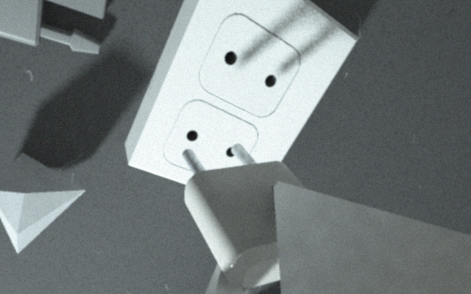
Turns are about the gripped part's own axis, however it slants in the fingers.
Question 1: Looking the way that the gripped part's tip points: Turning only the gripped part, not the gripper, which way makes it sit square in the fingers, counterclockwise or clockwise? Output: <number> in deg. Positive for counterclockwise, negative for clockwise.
-31.7
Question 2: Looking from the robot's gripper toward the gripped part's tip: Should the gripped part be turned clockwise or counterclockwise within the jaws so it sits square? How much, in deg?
31.7° clockwise
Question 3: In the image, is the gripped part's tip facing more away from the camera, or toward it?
away
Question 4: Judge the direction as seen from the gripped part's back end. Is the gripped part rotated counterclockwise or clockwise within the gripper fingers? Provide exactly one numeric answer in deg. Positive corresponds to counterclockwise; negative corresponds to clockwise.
31.7
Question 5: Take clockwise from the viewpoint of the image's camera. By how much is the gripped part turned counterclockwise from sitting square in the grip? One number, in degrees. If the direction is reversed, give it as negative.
31.7
